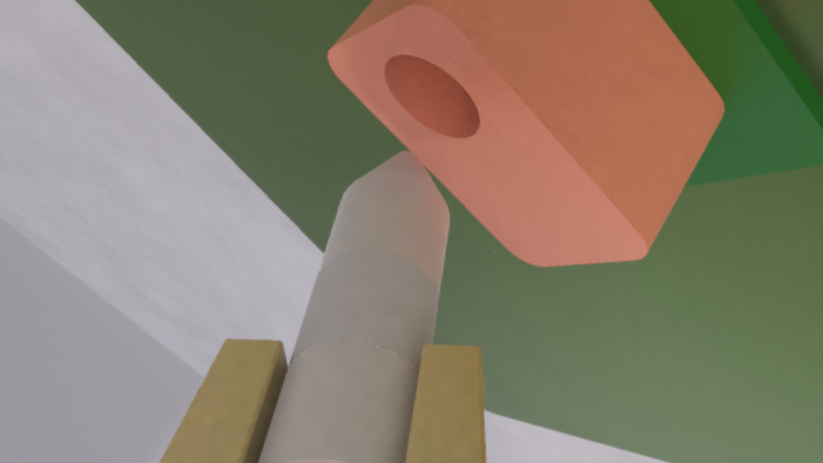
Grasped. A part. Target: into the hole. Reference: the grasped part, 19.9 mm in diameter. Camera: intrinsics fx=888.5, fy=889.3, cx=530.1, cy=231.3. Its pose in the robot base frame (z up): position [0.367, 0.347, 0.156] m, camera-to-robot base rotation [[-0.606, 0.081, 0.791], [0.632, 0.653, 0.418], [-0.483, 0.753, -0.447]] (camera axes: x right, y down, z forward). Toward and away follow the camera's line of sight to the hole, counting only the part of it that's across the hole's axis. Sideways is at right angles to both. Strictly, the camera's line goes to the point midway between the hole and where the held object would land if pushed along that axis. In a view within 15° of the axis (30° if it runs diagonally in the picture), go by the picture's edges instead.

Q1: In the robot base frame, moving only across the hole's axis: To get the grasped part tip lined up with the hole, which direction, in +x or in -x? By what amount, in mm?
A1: 14.6 mm -x
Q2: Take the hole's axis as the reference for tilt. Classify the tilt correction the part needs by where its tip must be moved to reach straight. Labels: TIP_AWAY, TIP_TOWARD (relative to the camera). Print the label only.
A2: TIP_TOWARD
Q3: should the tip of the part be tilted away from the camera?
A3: no
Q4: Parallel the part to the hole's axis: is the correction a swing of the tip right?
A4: Yes
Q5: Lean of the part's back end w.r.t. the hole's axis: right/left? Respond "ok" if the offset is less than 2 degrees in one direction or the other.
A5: Right
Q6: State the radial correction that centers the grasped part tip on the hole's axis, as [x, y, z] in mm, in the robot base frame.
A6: [-14.6, -8.3, 0.0]
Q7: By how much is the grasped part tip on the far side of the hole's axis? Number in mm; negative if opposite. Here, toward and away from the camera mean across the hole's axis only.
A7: 16.3
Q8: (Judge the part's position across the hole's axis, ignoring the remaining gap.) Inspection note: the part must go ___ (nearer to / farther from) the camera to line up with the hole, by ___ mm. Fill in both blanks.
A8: Nearer to, 16.3 mm
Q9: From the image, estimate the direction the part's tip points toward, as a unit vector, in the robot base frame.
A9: [0.56, -0.06, -0.82]
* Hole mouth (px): (431, 98)
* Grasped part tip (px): (407, 161)
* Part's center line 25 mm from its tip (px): (389, 240)
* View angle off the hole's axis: 60 degrees
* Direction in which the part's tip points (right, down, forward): [0.02, -0.62, 0.79]
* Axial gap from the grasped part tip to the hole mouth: 5.3 mm
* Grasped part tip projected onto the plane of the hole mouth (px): (421, 142)
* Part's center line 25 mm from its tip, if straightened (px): (333, 259)
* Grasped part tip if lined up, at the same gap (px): (416, 118)
